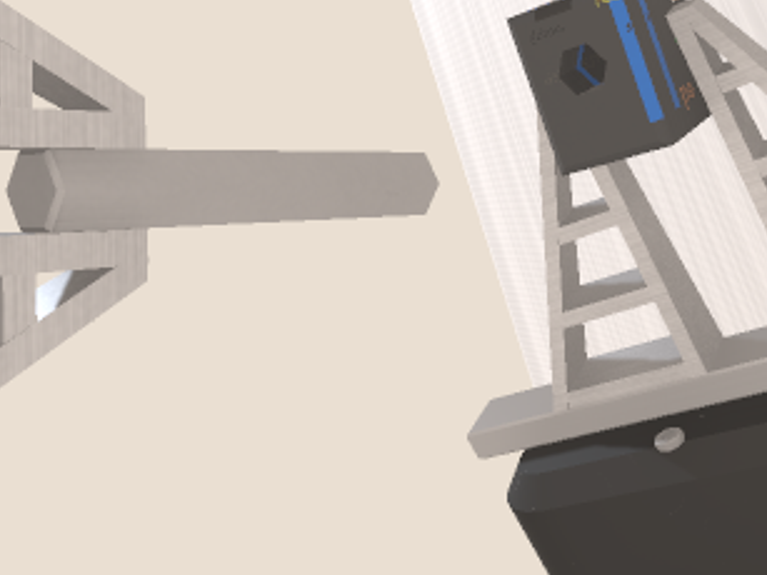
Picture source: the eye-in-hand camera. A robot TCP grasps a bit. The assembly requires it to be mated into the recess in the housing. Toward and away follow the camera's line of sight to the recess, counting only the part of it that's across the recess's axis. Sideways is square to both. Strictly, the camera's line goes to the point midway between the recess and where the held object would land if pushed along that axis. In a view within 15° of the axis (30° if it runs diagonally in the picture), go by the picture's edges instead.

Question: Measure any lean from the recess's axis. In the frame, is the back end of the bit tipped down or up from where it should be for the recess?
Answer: up
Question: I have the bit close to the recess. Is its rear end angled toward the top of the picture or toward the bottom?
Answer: Top
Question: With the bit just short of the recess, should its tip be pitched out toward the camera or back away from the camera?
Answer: Back away from the camera
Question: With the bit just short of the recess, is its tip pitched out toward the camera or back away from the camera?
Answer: Out toward the camera
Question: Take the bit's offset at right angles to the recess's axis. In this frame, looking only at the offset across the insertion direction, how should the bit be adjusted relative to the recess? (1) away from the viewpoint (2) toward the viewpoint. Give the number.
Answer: 1
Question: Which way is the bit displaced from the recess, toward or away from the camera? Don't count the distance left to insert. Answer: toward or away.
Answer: toward
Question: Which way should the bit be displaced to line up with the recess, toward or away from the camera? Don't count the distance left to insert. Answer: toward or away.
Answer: away
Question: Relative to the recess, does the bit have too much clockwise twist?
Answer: Yes.
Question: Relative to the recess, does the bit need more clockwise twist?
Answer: No.
